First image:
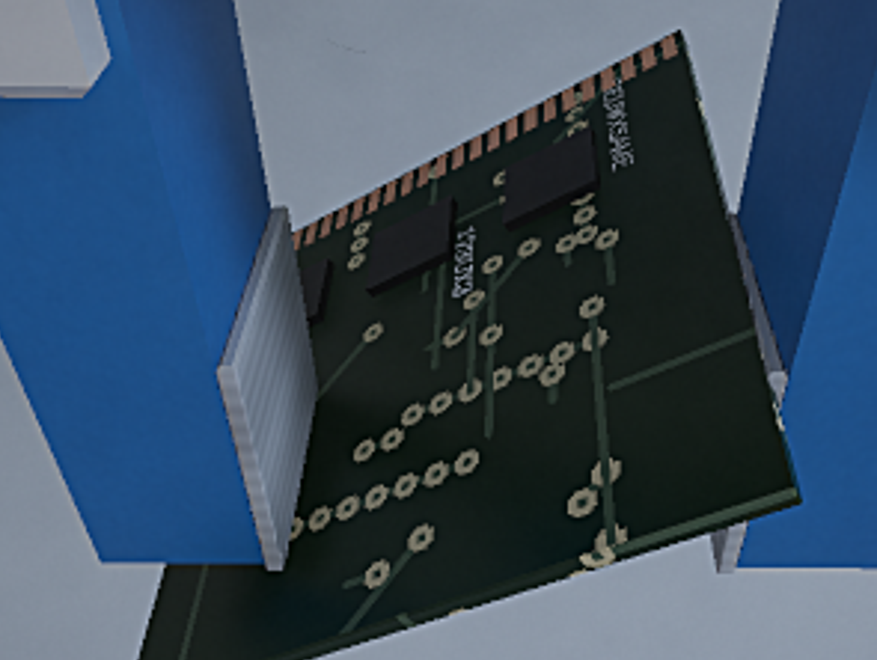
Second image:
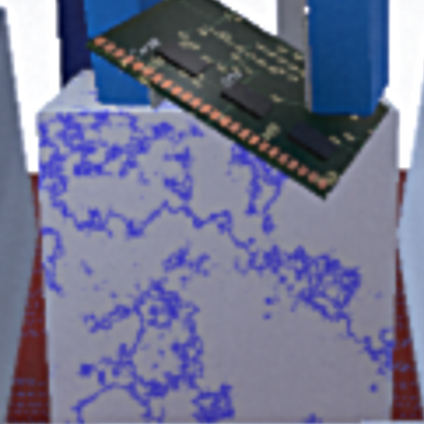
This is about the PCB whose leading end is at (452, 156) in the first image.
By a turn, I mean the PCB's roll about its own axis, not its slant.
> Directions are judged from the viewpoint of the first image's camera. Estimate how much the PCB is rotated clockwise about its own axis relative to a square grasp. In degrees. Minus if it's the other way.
-31
